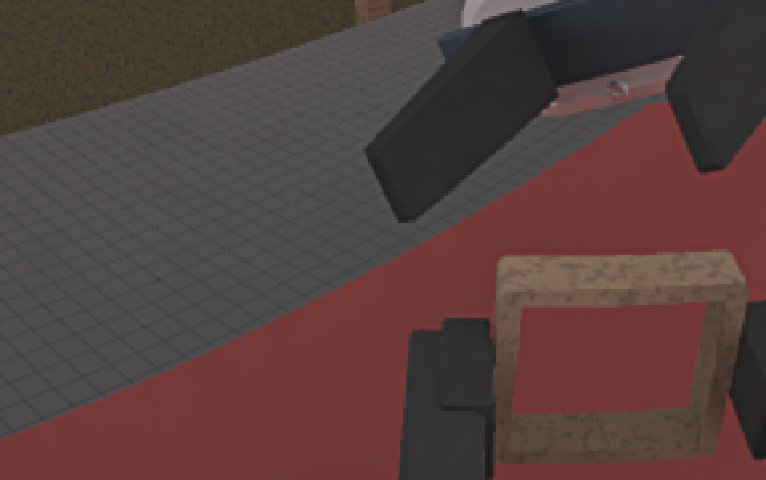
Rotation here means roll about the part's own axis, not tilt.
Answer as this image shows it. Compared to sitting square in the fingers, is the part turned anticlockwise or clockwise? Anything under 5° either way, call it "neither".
neither

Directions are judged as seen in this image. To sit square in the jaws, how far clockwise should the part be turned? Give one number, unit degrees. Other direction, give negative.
-2.3
